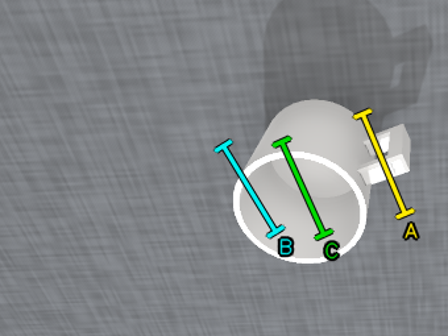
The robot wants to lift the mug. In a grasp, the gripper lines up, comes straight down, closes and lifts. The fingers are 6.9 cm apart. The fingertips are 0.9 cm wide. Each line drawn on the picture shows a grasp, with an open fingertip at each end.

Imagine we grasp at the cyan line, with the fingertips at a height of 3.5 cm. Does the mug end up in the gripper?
No
